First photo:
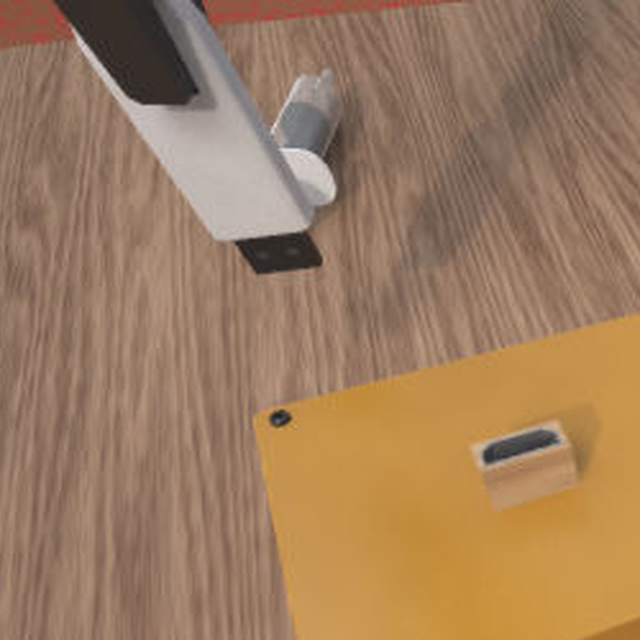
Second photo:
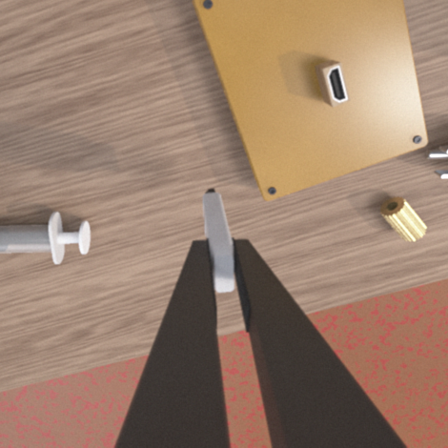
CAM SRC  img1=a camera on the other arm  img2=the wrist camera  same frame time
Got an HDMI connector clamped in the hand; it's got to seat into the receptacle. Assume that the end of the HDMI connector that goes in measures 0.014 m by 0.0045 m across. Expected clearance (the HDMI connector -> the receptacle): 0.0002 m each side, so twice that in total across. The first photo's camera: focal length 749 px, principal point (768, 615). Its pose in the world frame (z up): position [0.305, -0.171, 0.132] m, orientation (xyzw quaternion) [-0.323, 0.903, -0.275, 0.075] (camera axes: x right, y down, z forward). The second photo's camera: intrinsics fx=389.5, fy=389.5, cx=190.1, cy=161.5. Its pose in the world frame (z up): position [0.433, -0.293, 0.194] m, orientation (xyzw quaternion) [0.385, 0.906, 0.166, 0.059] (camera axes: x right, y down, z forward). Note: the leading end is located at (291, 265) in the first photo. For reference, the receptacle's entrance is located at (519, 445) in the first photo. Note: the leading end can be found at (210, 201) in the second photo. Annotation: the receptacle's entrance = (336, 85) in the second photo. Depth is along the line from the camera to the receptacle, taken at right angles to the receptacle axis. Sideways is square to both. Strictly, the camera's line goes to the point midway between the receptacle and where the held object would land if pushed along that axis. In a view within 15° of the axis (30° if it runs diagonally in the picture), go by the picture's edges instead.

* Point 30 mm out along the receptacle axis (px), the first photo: (475, 307)
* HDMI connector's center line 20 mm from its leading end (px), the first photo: (232, 173)
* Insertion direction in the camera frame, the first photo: [-0.04, 0.55, 0.84]
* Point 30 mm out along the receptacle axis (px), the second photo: (368, 98)
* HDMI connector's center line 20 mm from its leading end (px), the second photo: (215, 225)
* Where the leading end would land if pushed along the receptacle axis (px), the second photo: (209, 197)
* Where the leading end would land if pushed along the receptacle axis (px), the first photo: (300, 283)

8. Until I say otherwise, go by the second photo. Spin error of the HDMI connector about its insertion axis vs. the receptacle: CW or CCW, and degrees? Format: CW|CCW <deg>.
CW 17

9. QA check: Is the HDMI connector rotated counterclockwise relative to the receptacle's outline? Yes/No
No

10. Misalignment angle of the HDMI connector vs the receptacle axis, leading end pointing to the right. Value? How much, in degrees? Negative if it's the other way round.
-2

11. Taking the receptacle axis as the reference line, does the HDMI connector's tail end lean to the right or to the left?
Right

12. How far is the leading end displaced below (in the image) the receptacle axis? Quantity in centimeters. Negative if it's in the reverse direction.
+5.27

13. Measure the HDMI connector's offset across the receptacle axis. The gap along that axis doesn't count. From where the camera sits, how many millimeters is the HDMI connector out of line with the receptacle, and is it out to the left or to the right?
53.9 mm, to the left

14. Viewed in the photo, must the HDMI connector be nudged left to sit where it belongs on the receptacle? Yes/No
No

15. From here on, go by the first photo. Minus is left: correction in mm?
27.0 mm

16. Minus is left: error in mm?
-27.0 mm

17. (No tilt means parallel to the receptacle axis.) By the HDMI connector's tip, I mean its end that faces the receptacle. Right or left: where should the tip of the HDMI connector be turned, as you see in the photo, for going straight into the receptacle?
left

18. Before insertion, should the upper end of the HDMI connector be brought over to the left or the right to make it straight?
right
